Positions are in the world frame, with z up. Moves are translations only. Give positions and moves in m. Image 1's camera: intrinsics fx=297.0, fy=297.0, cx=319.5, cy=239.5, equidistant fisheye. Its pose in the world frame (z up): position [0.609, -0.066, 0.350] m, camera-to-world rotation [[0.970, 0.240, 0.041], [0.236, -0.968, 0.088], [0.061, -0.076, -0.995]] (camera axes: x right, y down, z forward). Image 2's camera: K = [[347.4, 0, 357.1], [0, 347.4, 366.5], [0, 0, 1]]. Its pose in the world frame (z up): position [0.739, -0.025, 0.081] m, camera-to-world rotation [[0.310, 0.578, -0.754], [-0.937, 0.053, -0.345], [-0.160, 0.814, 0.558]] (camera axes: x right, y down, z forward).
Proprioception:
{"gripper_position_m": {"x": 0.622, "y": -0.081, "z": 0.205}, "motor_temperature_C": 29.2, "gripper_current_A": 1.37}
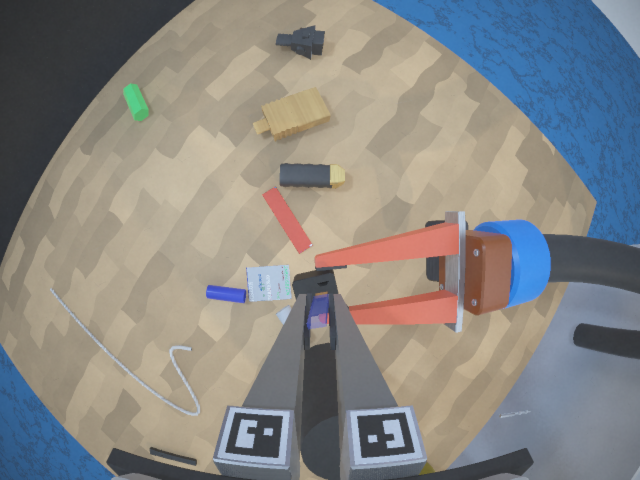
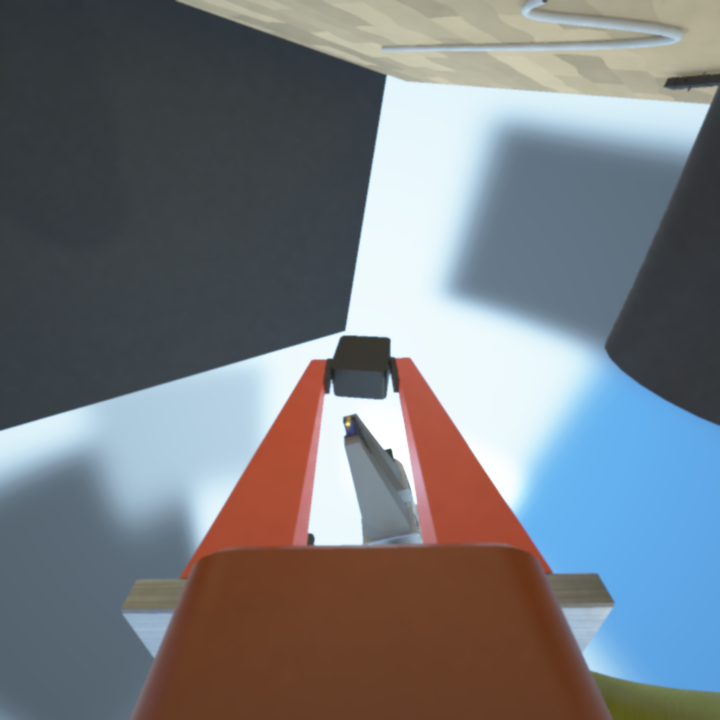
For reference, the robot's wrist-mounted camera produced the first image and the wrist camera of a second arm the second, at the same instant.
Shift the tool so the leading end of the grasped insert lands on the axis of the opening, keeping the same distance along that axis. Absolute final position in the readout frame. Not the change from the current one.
{"x": 0.623, "y": -0.082, "z": 0.205}
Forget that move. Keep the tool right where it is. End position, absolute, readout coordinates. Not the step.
{"x": 0.622, "y": -0.081, "z": 0.205}
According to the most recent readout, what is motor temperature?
29.2 C
